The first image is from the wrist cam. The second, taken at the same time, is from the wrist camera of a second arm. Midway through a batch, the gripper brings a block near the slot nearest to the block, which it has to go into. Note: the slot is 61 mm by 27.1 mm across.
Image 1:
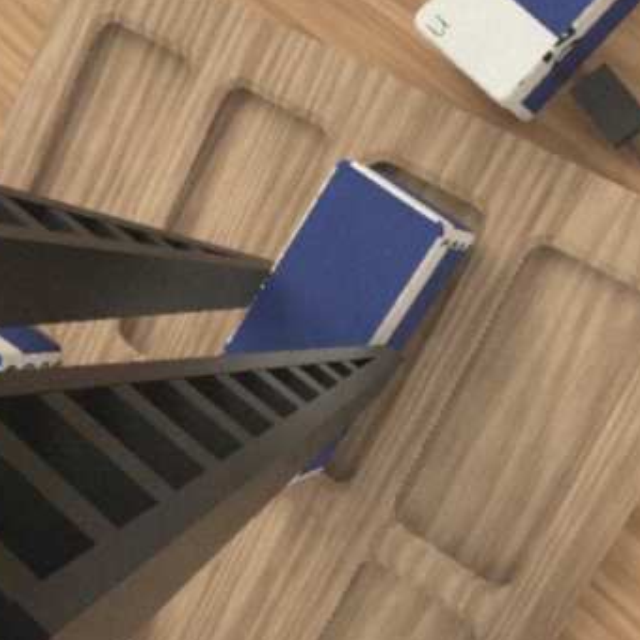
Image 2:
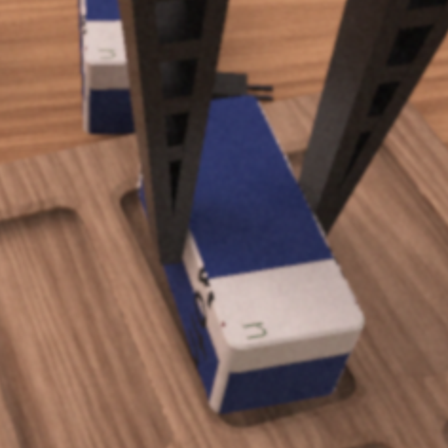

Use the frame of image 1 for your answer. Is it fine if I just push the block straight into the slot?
Not yet. Turn the block 6 degrees counterclockwise, as seen from its back end. Then guide it straight in.

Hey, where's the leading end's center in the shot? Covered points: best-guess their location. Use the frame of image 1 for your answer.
[349, 324]

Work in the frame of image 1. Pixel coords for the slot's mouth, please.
[358, 322]

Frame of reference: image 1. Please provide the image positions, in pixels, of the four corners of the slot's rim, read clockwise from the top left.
[371, 153], [492, 215], [346, 491], [238, 419]

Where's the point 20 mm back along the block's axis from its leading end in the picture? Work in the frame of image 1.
[310, 327]

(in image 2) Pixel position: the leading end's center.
[227, 281]

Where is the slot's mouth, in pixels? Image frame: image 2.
[229, 282]

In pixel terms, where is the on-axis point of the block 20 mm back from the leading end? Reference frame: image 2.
[243, 213]

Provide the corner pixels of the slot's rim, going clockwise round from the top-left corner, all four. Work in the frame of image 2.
[114, 189], [231, 162], [366, 392], [227, 431]

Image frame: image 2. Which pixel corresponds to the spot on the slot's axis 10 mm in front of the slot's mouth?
[236, 250]

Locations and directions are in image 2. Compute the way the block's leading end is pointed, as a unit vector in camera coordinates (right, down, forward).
[0.02, 0.60, 0.80]

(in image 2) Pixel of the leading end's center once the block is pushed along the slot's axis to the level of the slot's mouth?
[226, 286]

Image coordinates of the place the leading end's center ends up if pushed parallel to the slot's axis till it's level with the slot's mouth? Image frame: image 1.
[352, 324]

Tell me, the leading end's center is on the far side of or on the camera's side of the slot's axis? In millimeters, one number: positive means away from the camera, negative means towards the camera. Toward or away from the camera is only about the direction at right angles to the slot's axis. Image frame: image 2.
-1.3
